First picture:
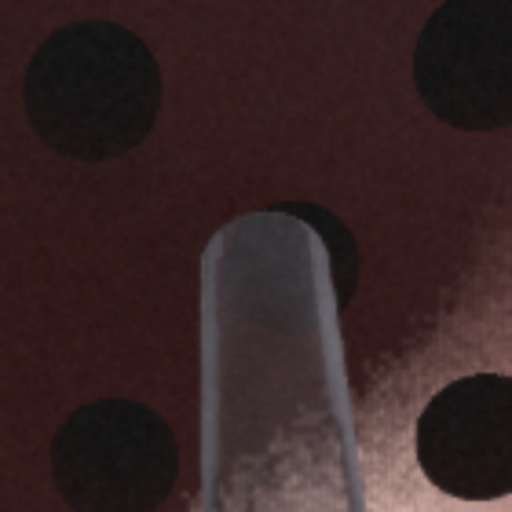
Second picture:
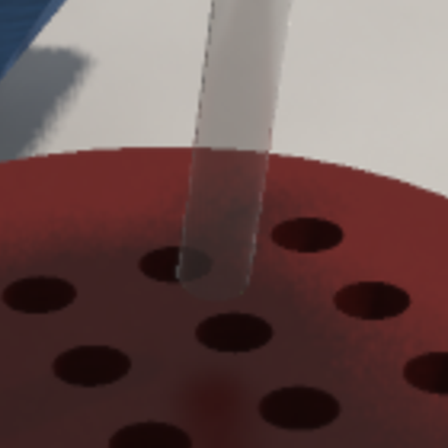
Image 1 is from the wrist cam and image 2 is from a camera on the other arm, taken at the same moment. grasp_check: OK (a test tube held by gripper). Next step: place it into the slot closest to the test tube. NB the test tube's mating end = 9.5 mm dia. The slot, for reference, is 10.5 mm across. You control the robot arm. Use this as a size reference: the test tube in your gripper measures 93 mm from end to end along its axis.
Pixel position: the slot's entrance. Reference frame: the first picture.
[291, 268]
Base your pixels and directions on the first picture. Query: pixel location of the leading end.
[264, 268]
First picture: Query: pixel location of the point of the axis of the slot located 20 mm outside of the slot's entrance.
[312, 332]
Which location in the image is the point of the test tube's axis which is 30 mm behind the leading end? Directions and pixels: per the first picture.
[277, 439]
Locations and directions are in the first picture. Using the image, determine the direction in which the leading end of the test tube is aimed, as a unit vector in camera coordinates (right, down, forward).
[0.09, -0.52, 0.85]
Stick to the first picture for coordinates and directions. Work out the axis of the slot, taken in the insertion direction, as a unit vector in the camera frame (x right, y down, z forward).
[0.07, -0.40, 0.91]
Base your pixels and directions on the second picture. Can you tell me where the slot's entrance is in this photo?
[234, 332]
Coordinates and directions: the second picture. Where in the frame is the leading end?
[212, 282]
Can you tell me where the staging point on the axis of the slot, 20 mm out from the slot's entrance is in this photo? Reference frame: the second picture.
[235, 197]
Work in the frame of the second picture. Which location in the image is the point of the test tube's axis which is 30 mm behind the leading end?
[241, 77]
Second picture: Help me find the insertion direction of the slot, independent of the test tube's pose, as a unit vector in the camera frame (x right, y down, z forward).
[0.05, 0.78, 0.62]
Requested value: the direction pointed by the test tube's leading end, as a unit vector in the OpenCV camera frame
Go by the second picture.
[-0.06, 0.72, 0.69]
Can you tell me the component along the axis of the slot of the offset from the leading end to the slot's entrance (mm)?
8.5 mm
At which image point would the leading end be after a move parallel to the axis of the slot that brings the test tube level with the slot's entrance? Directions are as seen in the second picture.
[212, 338]
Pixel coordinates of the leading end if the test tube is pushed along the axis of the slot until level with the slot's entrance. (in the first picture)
[257, 244]
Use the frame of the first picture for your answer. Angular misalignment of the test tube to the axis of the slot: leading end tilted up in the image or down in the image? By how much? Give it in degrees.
Up, 8°
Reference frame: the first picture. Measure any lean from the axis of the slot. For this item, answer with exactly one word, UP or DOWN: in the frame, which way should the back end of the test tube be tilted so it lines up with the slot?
UP
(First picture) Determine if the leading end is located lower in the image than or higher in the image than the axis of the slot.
Higher
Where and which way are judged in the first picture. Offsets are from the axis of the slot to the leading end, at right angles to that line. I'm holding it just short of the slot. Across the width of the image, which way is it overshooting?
To the left.
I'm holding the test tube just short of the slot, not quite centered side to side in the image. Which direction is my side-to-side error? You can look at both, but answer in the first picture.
Leftward.
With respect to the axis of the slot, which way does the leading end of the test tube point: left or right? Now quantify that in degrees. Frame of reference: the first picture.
Right, 1°
